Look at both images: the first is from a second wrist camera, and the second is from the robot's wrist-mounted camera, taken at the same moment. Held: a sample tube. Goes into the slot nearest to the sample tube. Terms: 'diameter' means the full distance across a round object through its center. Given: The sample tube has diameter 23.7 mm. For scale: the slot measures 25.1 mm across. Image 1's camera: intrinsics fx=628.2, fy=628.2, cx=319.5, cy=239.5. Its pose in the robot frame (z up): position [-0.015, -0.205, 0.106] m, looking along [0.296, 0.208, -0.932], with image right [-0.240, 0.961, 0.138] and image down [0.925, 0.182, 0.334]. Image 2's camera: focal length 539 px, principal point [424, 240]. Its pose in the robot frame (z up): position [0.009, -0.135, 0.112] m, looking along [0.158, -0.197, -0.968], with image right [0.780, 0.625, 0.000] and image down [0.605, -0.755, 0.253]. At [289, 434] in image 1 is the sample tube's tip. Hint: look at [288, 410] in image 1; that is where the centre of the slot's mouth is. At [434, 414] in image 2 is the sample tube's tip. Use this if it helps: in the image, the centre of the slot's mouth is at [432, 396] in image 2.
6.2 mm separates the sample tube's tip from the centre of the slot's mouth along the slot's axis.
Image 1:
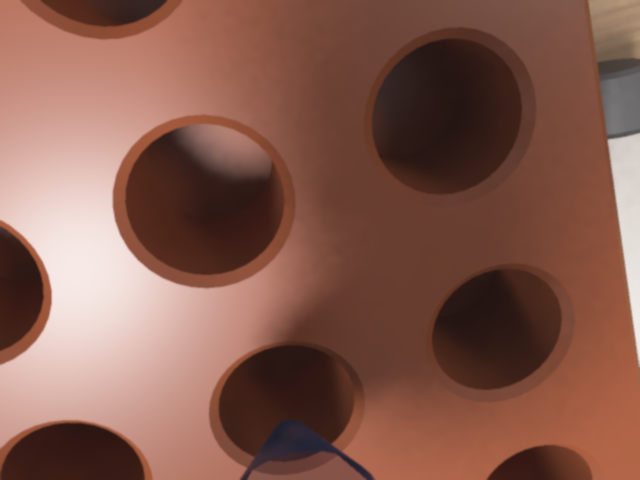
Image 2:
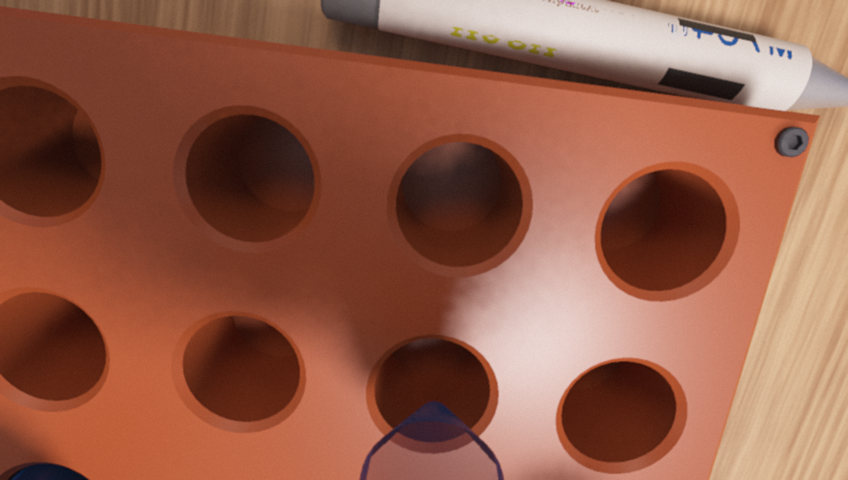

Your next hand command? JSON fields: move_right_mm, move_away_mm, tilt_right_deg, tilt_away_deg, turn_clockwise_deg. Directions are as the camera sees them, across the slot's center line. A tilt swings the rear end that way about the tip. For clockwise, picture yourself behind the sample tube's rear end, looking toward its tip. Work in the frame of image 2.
{"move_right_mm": -0.3, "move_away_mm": -0.5, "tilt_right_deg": 2, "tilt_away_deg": 1, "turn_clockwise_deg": 0}
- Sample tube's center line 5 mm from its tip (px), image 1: [292, 452]
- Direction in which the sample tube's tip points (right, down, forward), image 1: [-0.14, -0.29, 0.95]
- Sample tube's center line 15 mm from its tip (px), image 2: [432, 461]
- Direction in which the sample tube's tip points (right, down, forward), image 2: [0.04, -0.23, 0.97]
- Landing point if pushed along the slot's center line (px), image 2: [433, 398]
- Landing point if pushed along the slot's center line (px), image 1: [286, 413]
